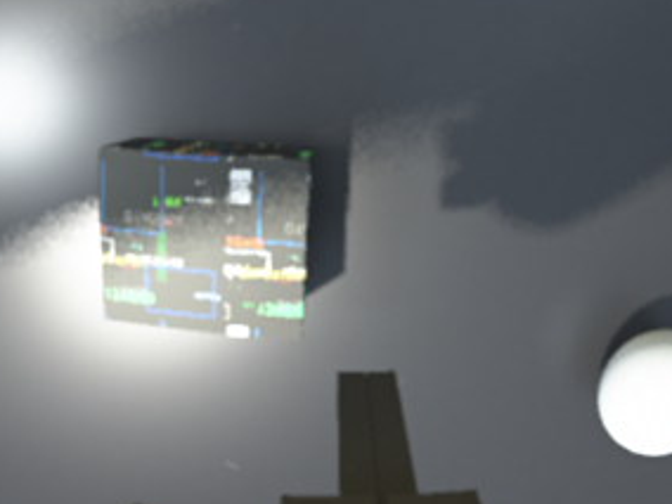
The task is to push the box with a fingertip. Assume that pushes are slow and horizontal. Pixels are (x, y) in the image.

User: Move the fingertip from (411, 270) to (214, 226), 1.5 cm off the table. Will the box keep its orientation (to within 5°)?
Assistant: Yes

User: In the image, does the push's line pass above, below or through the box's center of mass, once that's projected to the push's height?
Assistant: Through it

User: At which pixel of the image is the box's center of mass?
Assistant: (210, 231)

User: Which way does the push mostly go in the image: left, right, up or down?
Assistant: left
